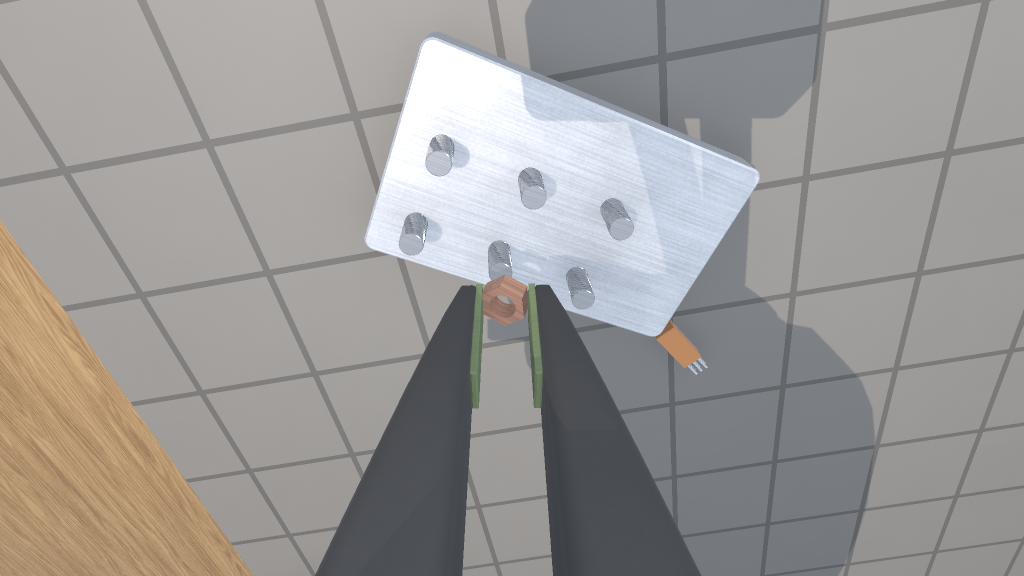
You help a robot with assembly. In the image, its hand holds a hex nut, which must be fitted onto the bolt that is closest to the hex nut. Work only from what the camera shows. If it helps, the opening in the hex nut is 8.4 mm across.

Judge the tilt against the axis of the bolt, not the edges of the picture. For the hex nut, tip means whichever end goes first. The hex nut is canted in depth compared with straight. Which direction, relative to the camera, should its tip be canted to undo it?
Away from the camera
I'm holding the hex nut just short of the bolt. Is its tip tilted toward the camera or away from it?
Toward the camera.
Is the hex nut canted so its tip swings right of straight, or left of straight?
Right
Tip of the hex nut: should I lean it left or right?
Left.
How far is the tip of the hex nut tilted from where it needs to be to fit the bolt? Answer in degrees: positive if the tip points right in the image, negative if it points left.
+18°
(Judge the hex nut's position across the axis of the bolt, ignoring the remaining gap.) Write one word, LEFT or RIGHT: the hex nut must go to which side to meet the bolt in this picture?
LEFT
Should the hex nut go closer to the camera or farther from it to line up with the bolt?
Closer
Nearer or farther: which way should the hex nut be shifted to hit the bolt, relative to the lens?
Nearer
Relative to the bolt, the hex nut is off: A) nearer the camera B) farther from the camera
B
